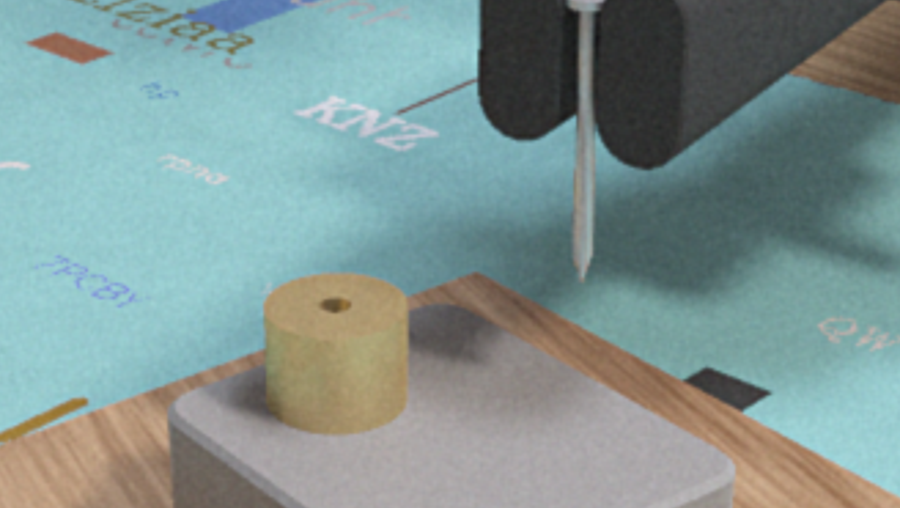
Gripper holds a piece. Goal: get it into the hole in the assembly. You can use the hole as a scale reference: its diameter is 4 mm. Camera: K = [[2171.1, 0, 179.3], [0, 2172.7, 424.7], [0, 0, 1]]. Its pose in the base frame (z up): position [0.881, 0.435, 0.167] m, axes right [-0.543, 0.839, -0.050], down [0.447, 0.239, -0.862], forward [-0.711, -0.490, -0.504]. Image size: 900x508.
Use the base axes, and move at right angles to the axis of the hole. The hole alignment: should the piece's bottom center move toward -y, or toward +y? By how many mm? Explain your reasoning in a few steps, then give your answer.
Move to the right ≈ -29.5 mm, along [-0.44, 0.90, 0.00]
Move further from the camera ≈ -2.7 mm, along [-0.90, -0.44, 0.00]
y: -29.5 × 0.9 + -2.7 × -0.44 = -25.4 mm
Answer: -y, 25.4 mm

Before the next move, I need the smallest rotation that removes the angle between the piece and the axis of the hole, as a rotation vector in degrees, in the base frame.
[-1, 0, 0]

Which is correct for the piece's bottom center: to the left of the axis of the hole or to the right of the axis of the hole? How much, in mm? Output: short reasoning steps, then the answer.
Bottom at [581, 280], hole at [335, 305]
Gap along the axis ≈ 2.2 mm
Pushed straight in, it lands at [580, 297]
Its miss has a component of 244.8 px to the right
Scale that way ≈ 8.29 px/mm
Offset = 244.8 / 8.29 = 29.5 mm
Answer: right, 29.5 mm

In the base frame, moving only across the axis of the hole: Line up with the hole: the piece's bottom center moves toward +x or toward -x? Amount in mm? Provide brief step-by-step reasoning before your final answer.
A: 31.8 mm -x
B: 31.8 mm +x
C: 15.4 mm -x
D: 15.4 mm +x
Move to the right ≈ -29.5 mm, along [-0.44, 0.90, 0.00]
Move further from the camera ≈ -2.7 mm, along [-0.90, -0.44, 0.00]
x: -29.5 × -0.44 + -2.7 × -0.9 = 15.4 mm
Answer: D

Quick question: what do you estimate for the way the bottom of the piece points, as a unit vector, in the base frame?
[0.00, 0.01, -1.00]

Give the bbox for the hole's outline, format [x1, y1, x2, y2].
[319, 297, 351, 312]

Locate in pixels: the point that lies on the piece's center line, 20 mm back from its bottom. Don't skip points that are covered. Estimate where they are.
[586, 126]

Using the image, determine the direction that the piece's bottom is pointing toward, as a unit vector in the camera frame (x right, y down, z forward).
[0.06, 0.86, 0.50]

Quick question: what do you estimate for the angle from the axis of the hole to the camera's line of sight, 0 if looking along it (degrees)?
63 degrees

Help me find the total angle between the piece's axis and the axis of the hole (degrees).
1 degree
